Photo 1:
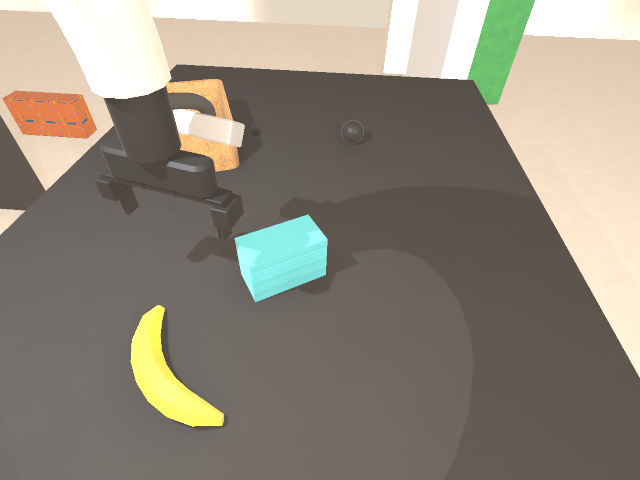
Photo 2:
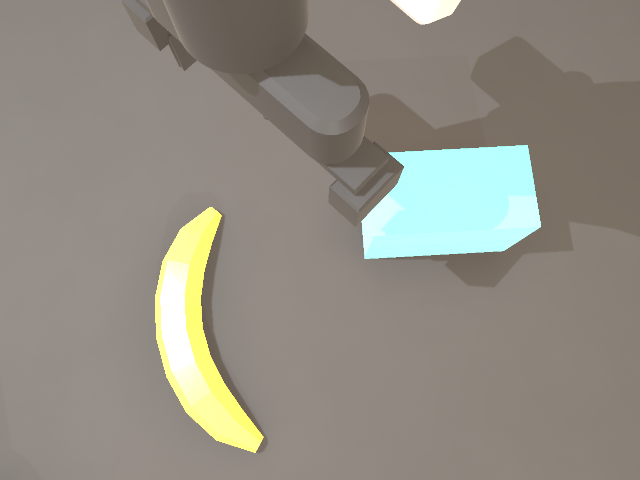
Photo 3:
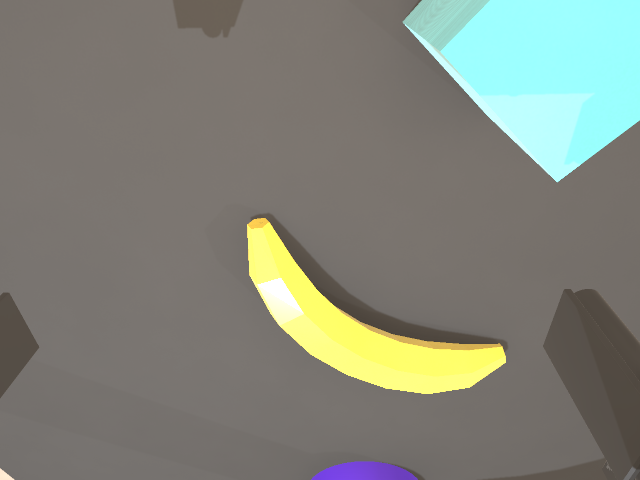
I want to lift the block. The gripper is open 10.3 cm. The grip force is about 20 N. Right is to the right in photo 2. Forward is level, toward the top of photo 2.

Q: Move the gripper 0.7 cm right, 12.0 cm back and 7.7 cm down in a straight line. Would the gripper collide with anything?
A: No.
